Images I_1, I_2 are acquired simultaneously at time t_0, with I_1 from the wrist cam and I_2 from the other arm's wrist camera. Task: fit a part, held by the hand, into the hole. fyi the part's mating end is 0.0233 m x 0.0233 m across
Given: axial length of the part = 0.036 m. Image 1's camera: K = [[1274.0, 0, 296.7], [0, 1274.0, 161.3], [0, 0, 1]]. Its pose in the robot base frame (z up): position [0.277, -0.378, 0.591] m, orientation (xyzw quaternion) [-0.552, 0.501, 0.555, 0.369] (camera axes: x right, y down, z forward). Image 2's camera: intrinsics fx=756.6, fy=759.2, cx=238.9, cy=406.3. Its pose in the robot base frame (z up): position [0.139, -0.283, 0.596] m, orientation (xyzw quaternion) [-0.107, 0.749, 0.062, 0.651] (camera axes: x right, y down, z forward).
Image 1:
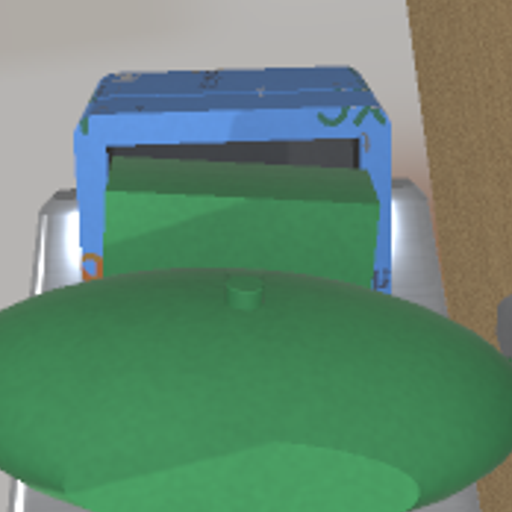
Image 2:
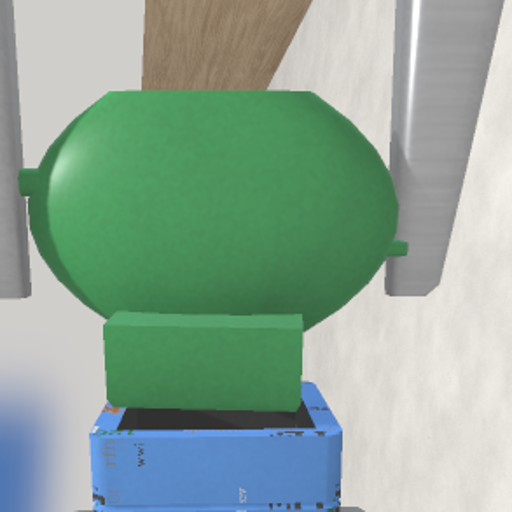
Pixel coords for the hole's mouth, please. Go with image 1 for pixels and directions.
(237, 262)
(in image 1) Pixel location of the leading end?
(233, 274)
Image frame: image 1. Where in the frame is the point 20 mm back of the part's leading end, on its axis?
(238, 376)
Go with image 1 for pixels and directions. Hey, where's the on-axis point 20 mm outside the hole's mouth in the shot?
(241, 338)
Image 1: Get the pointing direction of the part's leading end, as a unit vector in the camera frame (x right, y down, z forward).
[-0.07, -0.32, 0.94]
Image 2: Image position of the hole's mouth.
(216, 405)
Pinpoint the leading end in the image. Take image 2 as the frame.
(212, 382)
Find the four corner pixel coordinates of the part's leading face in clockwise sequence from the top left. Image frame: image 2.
(145, 358), (294, 361), (295, 411), (113, 407)
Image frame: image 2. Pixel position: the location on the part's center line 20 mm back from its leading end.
(211, 229)
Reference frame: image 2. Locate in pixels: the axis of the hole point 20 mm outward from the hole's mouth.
(214, 254)
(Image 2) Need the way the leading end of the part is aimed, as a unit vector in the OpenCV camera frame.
[0.00, 0.94, 0.33]
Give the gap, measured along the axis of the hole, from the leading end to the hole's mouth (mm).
3
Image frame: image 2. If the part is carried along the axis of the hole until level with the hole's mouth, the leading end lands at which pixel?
(212, 405)
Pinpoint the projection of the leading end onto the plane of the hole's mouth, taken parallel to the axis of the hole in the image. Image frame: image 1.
(232, 263)
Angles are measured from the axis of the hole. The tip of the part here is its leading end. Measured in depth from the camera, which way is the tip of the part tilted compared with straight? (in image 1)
Toward the camera
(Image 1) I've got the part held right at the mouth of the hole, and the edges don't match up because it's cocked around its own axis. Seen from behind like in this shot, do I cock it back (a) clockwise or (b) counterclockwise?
b
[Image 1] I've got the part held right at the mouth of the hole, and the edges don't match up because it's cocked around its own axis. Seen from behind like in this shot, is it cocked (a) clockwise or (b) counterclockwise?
a
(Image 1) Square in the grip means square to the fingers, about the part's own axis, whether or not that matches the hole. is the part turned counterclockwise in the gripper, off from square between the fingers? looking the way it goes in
no
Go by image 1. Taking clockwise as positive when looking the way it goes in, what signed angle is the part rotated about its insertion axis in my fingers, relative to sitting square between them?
5°
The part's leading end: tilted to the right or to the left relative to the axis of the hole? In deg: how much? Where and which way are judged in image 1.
0°
